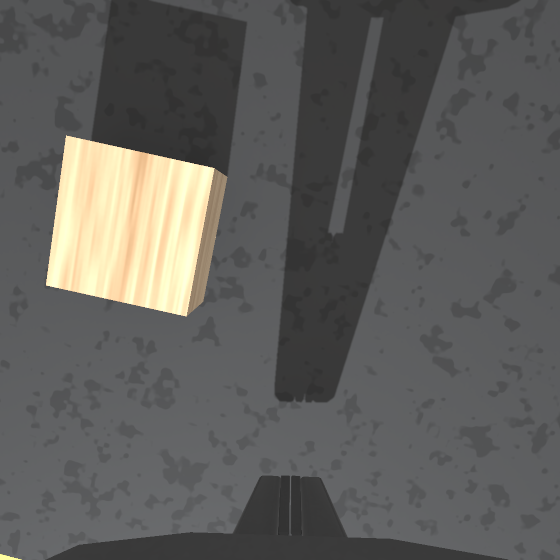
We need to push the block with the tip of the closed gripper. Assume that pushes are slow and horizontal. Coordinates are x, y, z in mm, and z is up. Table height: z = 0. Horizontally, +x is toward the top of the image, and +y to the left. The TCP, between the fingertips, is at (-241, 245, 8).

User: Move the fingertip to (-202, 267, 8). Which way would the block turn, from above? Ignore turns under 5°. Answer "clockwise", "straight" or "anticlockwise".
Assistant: straight
